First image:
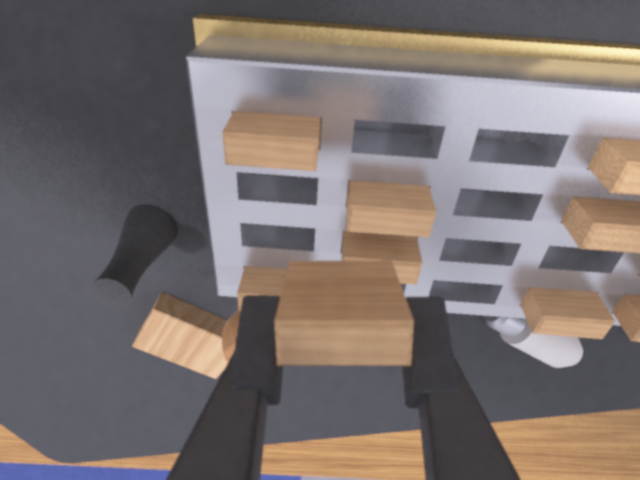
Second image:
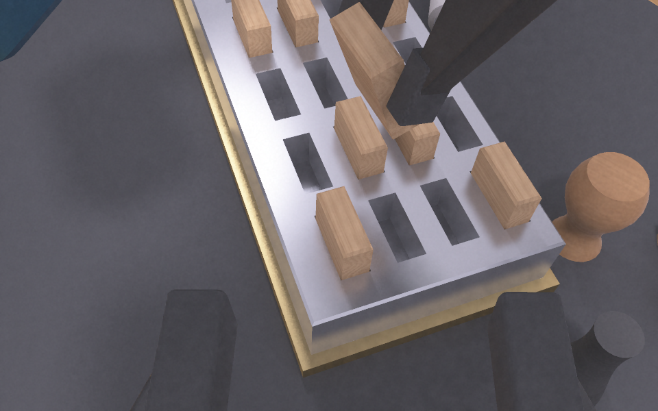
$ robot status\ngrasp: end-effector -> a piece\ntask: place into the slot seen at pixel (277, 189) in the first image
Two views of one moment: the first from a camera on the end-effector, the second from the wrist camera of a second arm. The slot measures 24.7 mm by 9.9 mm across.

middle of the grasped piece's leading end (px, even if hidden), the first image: (340, 276)
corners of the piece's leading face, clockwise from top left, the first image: (294, 263), (387, 262), (386, 290), (295, 291)
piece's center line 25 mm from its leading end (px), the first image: (343, 331)
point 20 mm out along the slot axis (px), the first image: (267, 227)
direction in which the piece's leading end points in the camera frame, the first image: [0.03, -0.32, 0.95]
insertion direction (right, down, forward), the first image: [0.05, -0.62, 0.79]
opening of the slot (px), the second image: (396, 226)
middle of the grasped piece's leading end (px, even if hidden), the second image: (387, 104)
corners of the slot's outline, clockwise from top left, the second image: (367, 200), (395, 192), (426, 253), (397, 262)
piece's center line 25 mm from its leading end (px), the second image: (368, 49)
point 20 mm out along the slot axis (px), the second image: (404, 190)
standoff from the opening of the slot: 36 mm
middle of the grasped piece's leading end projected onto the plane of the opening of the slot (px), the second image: (375, 178)
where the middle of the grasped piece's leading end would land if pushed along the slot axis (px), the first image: (342, 196)
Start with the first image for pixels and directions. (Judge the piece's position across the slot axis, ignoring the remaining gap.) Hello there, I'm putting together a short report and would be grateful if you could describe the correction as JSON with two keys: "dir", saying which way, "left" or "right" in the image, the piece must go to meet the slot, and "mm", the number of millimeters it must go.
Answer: {"dir": "left", "mm": 20}
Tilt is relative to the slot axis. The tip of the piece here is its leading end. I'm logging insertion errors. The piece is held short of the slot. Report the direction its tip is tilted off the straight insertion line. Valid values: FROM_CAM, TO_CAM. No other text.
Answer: FROM_CAM
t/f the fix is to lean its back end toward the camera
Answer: false
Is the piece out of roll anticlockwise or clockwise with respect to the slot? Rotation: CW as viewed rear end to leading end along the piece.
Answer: anticlockwise
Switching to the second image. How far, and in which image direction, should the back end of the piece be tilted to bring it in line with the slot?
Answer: 16° to the right
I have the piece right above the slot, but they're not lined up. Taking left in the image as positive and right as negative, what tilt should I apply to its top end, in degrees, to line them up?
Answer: -16°
